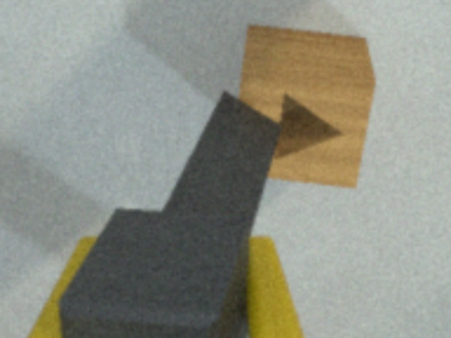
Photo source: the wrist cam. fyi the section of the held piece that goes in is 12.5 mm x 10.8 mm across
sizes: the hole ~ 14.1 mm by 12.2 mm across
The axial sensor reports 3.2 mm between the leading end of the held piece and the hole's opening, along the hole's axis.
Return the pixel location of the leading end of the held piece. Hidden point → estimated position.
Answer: (243, 122)
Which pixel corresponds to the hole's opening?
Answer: (300, 129)
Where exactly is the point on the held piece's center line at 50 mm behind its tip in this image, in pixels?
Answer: (191, 251)
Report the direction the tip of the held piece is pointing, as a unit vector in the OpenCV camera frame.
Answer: [0.15, -0.39, 0.91]
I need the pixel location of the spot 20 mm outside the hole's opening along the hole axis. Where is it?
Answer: (301, 179)
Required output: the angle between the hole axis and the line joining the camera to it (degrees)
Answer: 24.7°
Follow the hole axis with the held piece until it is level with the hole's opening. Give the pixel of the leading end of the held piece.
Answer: (244, 115)
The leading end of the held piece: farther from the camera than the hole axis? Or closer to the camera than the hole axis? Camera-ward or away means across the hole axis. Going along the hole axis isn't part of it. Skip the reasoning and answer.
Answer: Closer
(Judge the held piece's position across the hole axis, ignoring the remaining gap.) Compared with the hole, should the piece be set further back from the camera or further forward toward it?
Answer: Further back
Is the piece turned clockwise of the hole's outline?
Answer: No.
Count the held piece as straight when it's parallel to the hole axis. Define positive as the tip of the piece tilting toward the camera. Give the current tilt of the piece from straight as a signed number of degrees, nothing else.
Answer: -3.8
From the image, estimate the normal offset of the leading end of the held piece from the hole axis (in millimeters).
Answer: 11 mm
